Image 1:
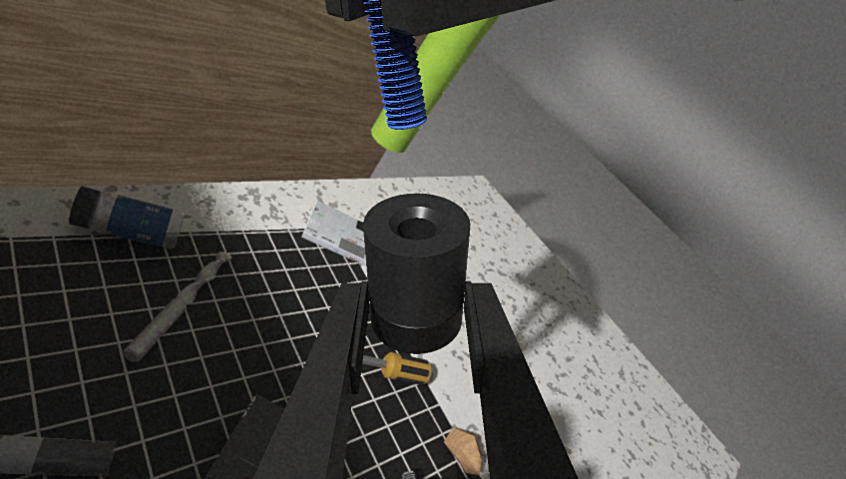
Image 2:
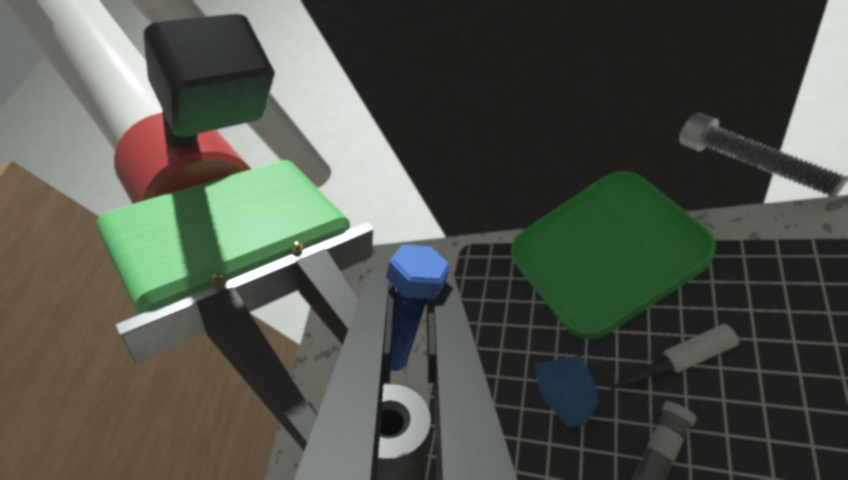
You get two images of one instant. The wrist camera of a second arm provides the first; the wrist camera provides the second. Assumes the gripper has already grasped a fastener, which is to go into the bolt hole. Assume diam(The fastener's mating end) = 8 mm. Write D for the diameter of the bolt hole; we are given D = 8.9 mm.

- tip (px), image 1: (407, 122)
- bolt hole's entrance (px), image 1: (416, 222)
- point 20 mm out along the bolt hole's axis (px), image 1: (416, 141)
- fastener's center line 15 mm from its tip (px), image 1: (393, 40)
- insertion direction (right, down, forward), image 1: [-0.01, 0.78, 0.62]
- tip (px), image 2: (392, 359)
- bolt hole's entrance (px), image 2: (389, 418)
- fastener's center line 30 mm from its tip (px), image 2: (417, 275)
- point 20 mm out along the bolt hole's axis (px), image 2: (388, 375)
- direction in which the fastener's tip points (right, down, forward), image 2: [-0.23, 0.79, 0.57]
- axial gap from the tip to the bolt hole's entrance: 24.3 mm
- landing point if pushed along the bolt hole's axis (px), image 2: (392, 413)
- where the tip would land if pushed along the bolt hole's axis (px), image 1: (408, 224)
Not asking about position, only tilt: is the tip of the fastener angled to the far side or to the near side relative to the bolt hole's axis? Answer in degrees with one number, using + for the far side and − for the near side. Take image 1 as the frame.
-7
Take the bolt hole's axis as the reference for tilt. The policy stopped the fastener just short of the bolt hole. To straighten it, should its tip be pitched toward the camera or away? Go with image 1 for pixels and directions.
Its tip should be pitched away from the camera.
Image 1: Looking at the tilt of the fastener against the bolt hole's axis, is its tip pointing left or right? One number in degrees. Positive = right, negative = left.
+9
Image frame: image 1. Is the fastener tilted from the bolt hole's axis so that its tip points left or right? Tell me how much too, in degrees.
right, 9°
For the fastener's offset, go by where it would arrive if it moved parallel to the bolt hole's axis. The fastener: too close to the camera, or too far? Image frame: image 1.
Too close
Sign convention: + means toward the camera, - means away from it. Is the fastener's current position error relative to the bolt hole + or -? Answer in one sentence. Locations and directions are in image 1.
The error is +.
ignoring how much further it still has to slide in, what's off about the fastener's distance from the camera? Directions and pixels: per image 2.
it's too far
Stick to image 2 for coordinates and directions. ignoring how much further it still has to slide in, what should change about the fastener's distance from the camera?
make it closer
